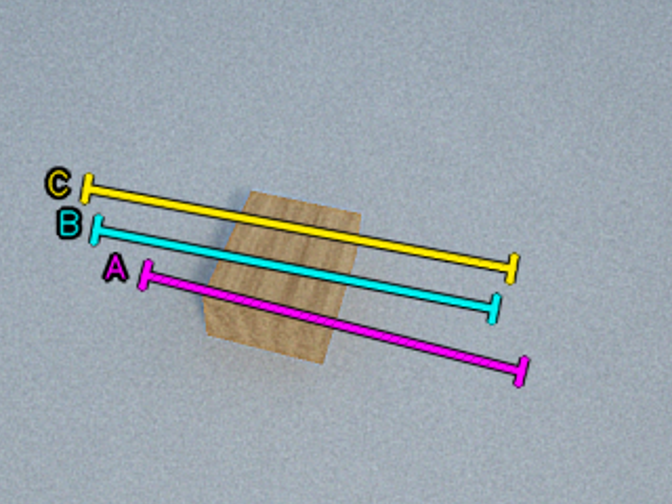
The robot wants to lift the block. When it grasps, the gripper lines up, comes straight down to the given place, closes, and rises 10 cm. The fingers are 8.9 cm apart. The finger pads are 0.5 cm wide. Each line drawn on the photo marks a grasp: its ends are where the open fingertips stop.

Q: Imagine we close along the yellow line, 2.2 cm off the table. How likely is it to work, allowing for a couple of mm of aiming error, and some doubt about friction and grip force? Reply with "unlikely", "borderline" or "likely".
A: unlikely
